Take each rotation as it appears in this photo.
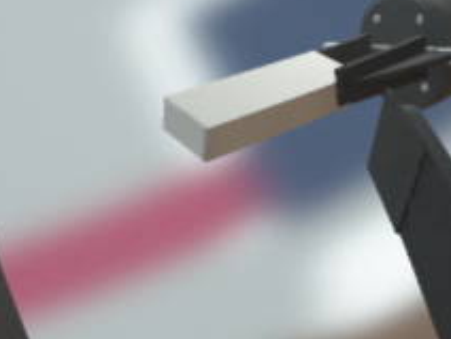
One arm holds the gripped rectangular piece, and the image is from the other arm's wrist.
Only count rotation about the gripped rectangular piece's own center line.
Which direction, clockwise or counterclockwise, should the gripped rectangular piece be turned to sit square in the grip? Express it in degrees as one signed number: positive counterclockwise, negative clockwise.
19
